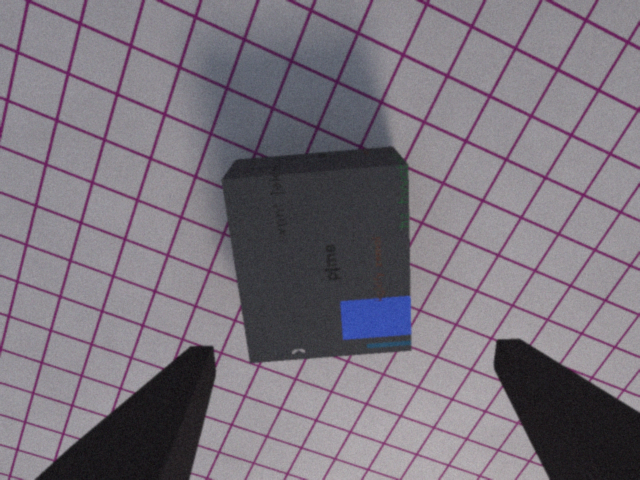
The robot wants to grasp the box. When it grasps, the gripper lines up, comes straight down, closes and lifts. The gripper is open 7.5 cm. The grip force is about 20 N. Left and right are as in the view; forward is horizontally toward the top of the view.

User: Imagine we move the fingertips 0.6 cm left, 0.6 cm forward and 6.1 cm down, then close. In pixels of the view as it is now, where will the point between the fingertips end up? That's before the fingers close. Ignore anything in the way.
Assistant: (326, 249)

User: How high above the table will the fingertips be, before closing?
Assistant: 2.1 cm

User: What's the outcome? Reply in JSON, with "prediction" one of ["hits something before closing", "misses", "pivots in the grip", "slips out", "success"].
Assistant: {"prediction": "success"}

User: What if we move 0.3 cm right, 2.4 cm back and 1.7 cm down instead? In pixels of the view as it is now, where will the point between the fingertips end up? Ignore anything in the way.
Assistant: (359, 388)

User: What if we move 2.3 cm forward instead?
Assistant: (357, 275)

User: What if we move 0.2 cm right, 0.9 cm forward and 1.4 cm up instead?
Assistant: (370, 357)

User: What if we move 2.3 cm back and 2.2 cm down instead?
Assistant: (347, 376)

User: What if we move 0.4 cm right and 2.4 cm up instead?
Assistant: (383, 418)

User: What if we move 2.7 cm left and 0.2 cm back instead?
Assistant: (255, 362)

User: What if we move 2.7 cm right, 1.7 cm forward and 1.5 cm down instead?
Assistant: (446, 272)

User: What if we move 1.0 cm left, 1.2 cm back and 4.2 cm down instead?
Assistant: (317, 315)
